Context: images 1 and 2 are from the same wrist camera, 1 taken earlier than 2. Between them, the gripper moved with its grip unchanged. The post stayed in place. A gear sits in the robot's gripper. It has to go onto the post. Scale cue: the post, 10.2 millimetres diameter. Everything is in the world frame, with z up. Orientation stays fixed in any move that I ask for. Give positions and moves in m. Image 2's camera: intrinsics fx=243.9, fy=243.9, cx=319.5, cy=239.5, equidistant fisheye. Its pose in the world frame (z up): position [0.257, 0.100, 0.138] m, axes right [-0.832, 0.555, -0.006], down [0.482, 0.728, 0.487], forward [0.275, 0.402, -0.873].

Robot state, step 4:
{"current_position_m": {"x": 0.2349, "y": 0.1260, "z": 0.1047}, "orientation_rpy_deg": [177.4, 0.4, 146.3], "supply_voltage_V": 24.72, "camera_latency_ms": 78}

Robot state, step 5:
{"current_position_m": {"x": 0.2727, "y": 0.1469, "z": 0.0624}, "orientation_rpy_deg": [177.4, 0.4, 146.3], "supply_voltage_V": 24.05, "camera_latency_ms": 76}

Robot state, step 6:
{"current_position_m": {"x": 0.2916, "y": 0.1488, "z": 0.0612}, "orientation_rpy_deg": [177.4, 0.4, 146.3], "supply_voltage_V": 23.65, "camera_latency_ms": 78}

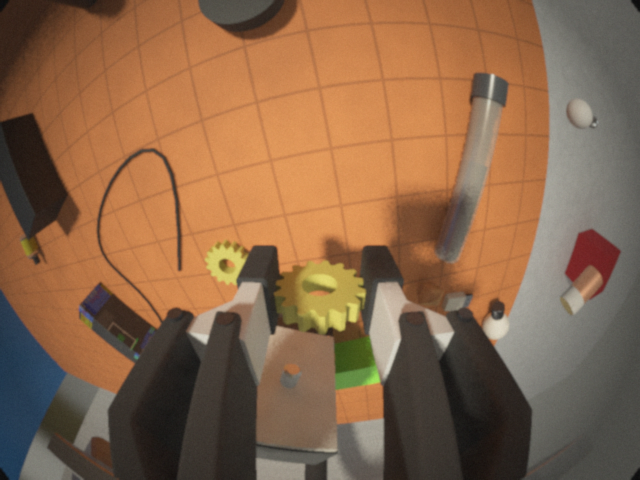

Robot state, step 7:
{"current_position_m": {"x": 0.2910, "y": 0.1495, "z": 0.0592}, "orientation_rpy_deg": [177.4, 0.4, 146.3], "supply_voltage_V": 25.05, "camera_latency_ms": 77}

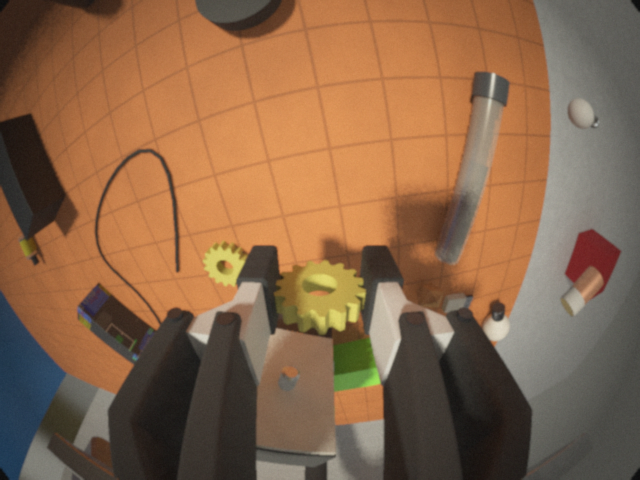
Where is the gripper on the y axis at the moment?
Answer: 0.1495 m
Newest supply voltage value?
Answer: 25.05 V
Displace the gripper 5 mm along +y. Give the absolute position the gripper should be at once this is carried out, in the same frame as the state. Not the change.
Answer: {"x": 0.2910, "y": 0.1545, "z": 0.0592}
